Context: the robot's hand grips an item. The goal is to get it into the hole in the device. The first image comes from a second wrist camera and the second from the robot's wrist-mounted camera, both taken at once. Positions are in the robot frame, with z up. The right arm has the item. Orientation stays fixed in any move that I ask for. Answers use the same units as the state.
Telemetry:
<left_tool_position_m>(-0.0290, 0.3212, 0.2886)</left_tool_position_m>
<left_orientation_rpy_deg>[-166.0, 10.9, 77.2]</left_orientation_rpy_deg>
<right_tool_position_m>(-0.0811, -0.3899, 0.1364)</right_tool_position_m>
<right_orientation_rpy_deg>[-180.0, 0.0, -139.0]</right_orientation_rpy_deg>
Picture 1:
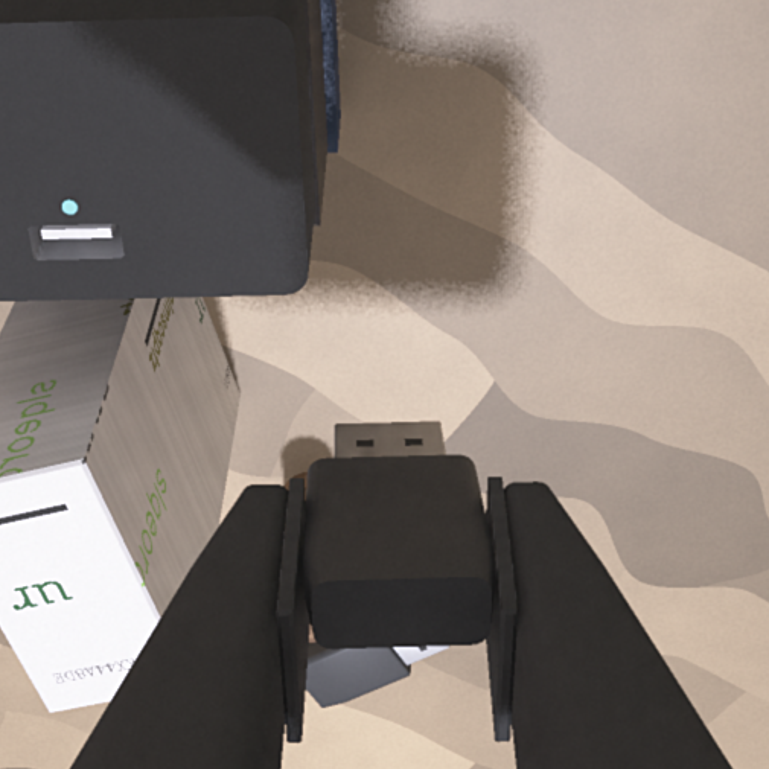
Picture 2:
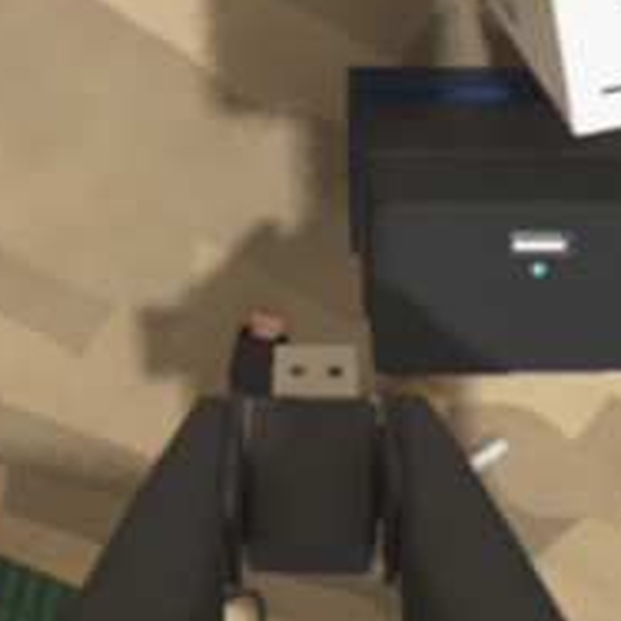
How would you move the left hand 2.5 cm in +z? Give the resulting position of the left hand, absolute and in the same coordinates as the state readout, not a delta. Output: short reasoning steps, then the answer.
Now at (-0.0290, 0.3212, 0.2886)
Move by (0.0000, 0.0000, 0.0250)
x: -0.0290 + 0.0000 = -0.0290
y: 0.3212 + 0.0000 = 0.3212
z: 0.2886 + 0.0250 = 0.3136
Final answer: (-0.0290, 0.3212, 0.3136)

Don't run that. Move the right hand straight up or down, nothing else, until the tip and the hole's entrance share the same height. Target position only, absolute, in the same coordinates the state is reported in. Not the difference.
(-0.0811, -0.3899, 0.0933)
